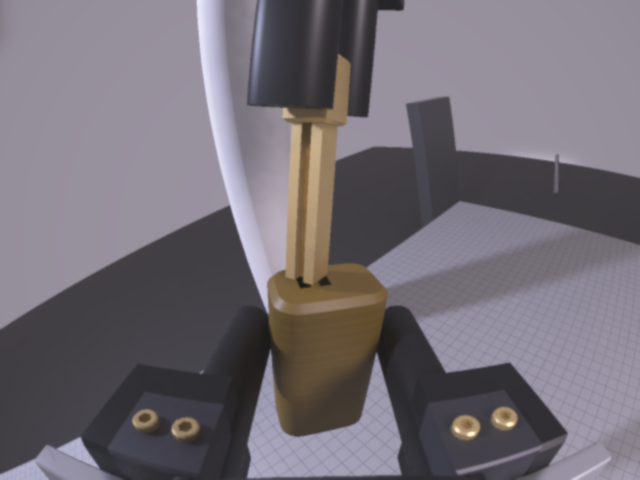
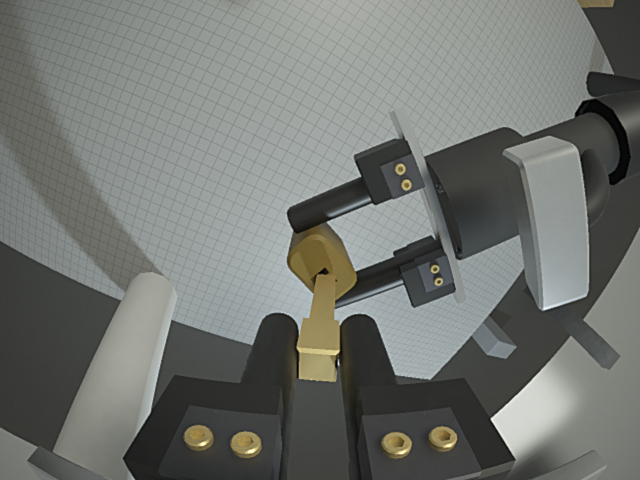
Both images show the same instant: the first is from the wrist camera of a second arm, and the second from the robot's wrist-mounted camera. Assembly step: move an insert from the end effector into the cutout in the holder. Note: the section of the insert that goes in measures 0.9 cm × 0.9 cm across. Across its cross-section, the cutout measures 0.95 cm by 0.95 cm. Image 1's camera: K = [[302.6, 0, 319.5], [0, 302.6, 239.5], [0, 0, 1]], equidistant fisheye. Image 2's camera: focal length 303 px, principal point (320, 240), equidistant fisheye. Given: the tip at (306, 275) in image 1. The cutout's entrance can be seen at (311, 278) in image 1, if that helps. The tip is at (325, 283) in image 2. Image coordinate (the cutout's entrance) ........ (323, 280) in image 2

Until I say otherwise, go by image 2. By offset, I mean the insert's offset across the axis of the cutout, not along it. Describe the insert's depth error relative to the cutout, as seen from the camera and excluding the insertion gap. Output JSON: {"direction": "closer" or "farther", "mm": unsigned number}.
{"direction": "farther", "mm": 1.4}
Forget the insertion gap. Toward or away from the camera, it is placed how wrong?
Too far away from the camera
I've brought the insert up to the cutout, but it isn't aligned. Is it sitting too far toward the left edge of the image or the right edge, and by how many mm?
The right edge, 0.7 mm
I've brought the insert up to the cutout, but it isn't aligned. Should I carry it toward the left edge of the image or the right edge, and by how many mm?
The left edge, 0.7 mm
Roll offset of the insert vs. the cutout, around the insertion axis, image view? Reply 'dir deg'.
cw 44.2
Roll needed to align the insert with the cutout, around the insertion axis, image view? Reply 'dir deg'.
ccw 44.2
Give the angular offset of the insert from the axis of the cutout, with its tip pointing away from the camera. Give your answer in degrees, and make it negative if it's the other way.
-0.6
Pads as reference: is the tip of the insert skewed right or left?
Right
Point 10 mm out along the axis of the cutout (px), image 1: (313, 248)
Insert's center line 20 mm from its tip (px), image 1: (310, 209)
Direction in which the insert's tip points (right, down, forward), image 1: [-0.06, 0.96, 0.29]
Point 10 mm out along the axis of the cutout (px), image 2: (324, 288)
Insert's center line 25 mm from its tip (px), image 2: (323, 308)
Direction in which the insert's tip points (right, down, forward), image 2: [0.06, -0.27, 0.96]
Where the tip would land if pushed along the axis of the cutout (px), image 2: (325, 282)
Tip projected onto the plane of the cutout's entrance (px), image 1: (306, 278)
